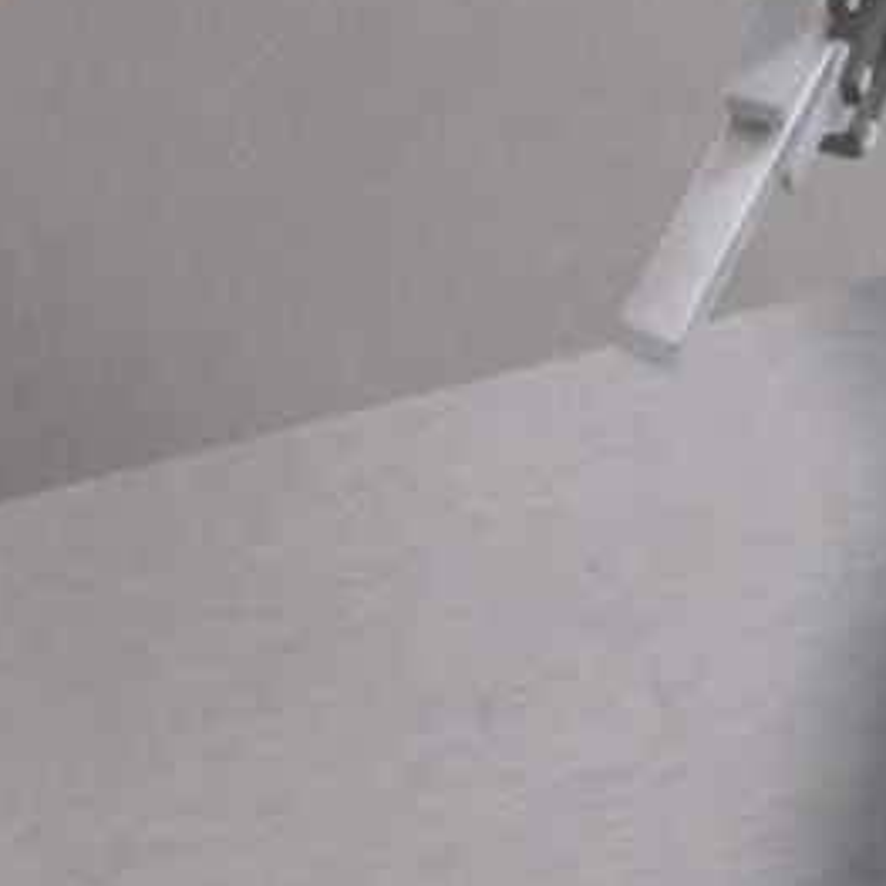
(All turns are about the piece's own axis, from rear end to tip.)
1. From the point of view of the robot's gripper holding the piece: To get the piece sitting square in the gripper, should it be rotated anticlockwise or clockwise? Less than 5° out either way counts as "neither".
clockwise
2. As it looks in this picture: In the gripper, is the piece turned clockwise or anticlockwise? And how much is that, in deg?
11° clockwise
